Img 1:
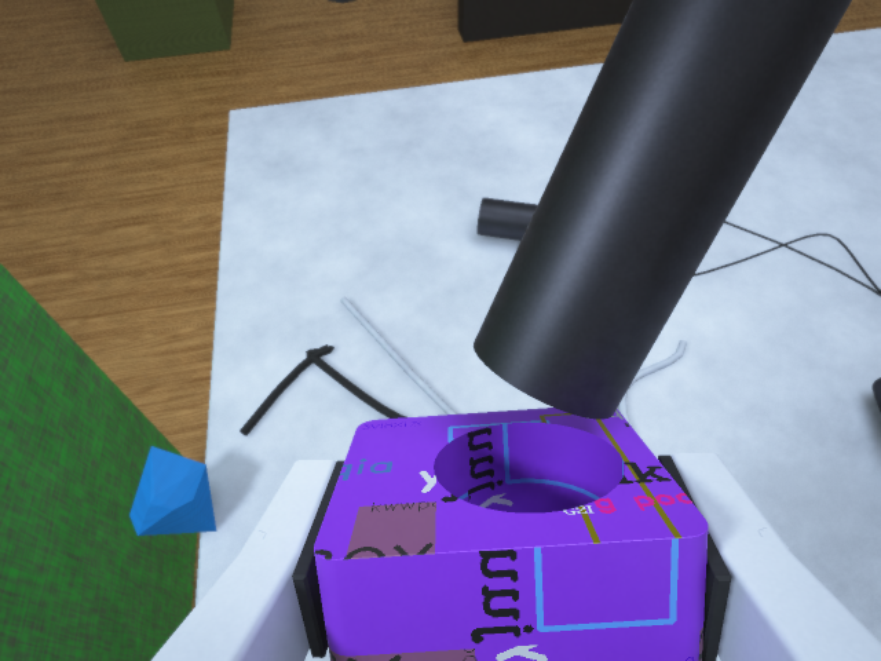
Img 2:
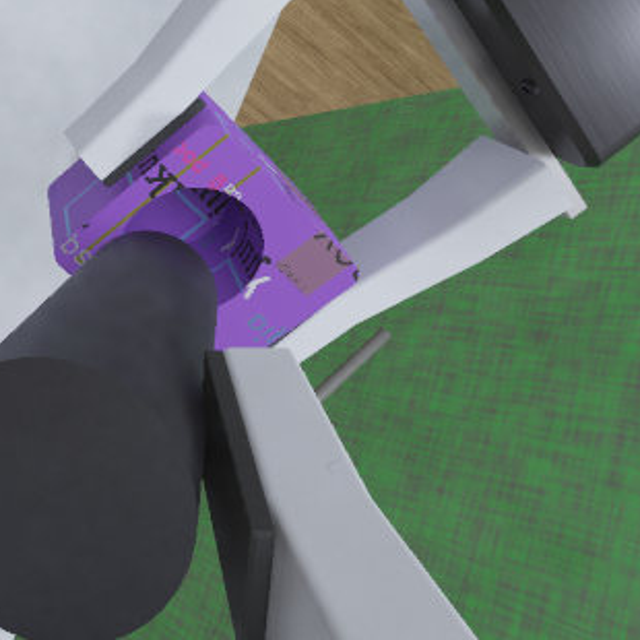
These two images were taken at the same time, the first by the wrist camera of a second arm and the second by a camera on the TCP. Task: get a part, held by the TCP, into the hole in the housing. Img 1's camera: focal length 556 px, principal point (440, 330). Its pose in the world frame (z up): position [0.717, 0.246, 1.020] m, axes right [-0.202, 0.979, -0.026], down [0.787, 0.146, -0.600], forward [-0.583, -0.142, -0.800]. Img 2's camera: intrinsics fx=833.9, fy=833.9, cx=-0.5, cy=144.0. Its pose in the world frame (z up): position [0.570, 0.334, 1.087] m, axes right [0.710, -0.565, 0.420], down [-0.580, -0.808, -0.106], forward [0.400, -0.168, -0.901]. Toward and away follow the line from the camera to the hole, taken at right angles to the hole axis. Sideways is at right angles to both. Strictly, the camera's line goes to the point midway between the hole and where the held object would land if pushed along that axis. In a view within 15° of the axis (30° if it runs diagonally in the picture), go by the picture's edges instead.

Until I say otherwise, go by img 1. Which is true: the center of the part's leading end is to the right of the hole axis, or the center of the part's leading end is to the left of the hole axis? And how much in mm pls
4 mm right
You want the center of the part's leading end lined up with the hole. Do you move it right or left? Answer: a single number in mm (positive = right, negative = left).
-4
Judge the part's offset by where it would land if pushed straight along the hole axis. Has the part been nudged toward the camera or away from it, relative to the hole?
Away from it
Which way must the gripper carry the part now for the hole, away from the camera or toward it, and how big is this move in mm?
Toward the camera, 12 mm.
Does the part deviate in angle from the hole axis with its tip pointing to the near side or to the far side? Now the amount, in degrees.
0 degrees
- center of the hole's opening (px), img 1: (526, 460)
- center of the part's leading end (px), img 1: (543, 374)
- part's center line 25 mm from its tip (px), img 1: (599, 266)
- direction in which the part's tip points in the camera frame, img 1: [-0.39, 0.87, 0.30]
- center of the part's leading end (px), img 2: (147, 298)
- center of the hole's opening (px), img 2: (190, 252)
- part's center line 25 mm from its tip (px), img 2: (135, 323)
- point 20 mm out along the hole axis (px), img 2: (208, 299)
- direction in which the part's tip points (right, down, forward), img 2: [0.27, -0.03, 0.96]
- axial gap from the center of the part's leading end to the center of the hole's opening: 13 mm
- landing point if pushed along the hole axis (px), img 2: (139, 267)
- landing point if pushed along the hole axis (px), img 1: (545, 433)
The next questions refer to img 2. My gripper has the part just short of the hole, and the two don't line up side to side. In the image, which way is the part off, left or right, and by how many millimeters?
Left, 13 mm
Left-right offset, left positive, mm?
13 mm
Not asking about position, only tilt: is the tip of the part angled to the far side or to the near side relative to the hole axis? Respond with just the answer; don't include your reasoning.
far side
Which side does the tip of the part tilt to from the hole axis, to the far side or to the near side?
far side
